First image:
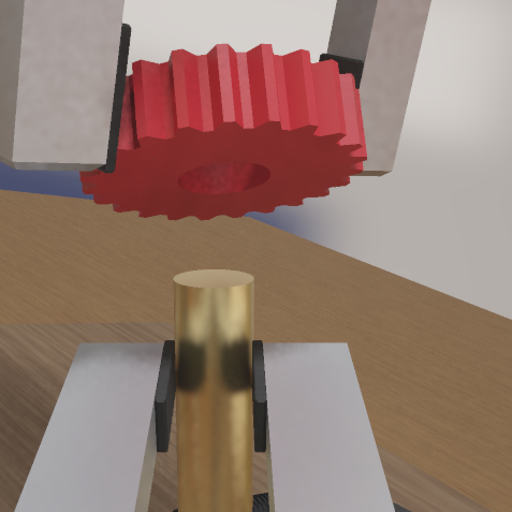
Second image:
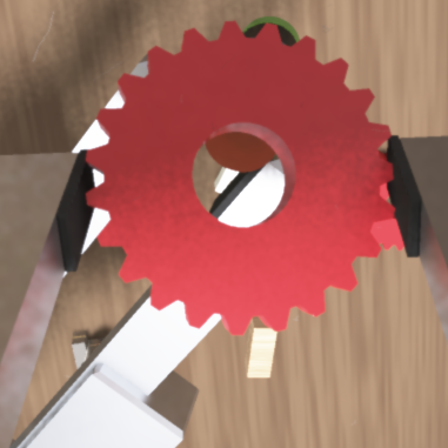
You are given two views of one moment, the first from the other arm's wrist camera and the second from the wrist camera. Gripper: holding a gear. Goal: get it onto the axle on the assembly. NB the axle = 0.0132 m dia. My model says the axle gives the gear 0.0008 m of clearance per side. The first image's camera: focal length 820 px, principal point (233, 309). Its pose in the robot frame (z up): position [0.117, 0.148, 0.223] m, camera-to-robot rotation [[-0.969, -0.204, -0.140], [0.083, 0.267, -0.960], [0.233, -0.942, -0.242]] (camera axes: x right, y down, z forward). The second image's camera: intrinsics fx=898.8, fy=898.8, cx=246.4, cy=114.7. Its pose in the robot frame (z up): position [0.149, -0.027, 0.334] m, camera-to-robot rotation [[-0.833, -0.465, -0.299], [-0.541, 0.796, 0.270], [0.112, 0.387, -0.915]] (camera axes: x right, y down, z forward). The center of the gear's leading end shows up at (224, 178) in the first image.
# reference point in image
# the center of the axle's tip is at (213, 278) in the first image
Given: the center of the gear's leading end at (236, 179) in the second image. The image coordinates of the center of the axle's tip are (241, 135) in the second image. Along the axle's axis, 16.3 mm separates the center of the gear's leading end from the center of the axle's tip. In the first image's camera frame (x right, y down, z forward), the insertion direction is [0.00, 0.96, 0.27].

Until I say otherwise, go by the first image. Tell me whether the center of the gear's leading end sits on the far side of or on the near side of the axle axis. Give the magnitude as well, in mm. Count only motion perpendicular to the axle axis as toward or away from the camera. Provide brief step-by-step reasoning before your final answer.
The first image: leading end at (224, 178), axle at (213, 278)
The second image: leading end at (236, 179), axle at (241, 135)
Let g be the gap along the axis, d the offset away from the first image's camera, and s the offset to the right in the first image
s ≈ 1.8 mm
In the first image it looks 15.6 mm out along the axis: 0.97 g + 0.23 d = 15.6
In the second image it looks 6.7 mm out along the axis: 0.3 g - 0.9 d + 0.32 s = 6.7
Solving: g = 16.4 mm, d = -1.3 mm
=> near side, 1.3 mm
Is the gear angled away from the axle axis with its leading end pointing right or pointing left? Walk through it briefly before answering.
Leading end at (224, 178)
10 mm back along its center line: (218, 118)
If it were straight, that would be at (224, 113)
The difference has a component of 5.4 px left
At about 6.39 px/mm, that's 5.4 / 6.39 = 0.8 mm
Its rear end leans asin(0.8 / 10) = 5° that way, so its leading end points right
=> right
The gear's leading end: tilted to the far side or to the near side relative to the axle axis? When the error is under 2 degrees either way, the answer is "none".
near side
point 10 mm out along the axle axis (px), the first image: (213, 217)
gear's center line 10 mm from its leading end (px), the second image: (243, 174)
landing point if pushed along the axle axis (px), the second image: (245, 147)
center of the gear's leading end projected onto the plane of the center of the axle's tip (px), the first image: (224, 280)
